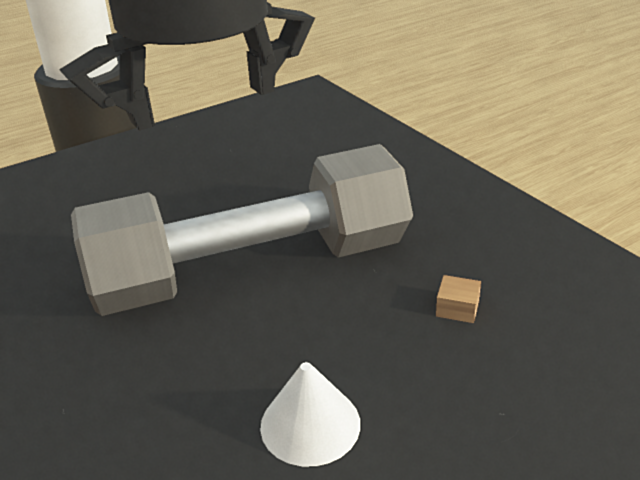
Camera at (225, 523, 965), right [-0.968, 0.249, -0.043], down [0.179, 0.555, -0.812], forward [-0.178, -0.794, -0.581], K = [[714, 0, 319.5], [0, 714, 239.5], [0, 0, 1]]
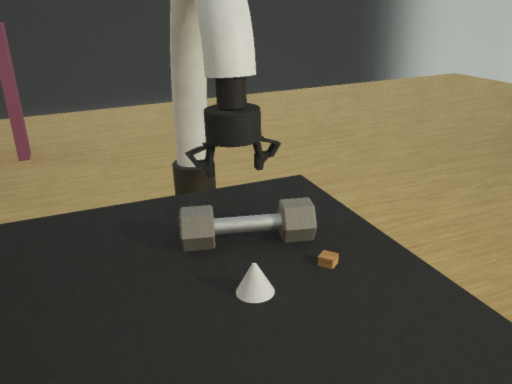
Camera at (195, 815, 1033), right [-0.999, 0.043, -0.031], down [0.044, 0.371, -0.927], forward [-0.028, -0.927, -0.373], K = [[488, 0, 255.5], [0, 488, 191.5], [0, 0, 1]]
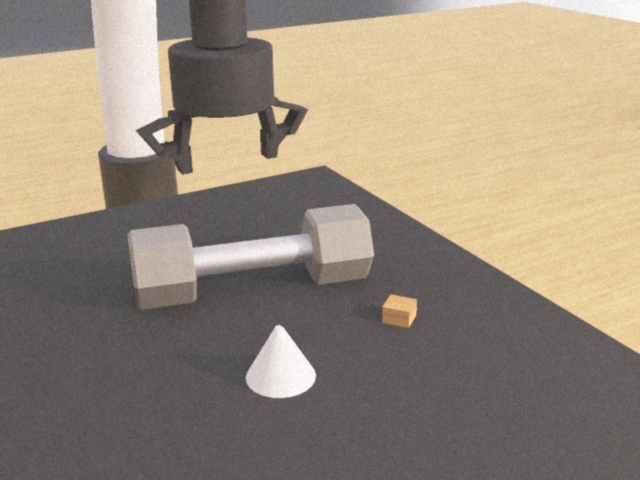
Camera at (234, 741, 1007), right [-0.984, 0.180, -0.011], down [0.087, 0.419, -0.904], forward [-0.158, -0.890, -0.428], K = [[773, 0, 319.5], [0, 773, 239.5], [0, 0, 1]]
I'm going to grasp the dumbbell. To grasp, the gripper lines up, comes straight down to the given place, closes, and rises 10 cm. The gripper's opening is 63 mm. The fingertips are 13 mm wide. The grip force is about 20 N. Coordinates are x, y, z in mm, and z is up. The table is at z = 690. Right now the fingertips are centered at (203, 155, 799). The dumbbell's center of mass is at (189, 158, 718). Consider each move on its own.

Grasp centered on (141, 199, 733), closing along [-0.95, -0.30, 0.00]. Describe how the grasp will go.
The fingers miss it, and close on air.

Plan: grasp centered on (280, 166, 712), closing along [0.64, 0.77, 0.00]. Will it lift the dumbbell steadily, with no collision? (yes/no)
no

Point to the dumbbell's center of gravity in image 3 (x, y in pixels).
(251, 254)
